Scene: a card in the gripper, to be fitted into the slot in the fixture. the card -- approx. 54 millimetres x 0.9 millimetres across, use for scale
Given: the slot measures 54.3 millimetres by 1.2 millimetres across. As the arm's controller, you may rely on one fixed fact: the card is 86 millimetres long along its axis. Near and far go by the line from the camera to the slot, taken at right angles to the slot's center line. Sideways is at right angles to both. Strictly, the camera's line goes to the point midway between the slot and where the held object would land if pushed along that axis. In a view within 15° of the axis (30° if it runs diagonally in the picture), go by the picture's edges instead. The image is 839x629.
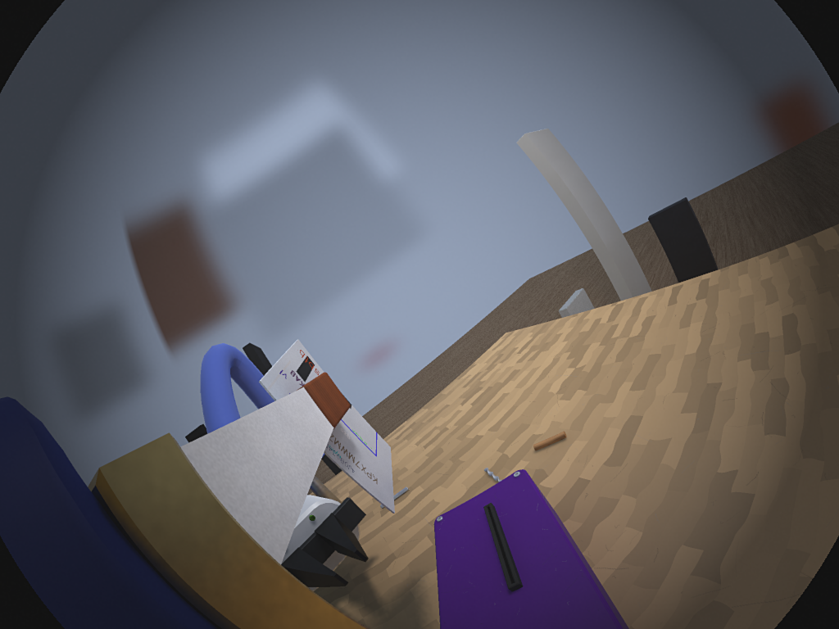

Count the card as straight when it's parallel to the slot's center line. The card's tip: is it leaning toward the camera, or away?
away
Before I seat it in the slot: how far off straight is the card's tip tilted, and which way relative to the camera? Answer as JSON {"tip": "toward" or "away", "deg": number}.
{"tip": "away", "deg": 11}
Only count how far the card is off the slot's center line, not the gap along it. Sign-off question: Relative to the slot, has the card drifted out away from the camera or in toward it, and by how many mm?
Out away from the camera, 49.5 mm
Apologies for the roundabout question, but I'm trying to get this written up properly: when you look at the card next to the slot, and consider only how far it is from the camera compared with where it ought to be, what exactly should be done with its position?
Move it closer to the camera
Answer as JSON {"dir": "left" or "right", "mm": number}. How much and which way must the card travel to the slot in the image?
{"dir": "right", "mm": 16.4}
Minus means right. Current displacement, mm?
16.4 mm
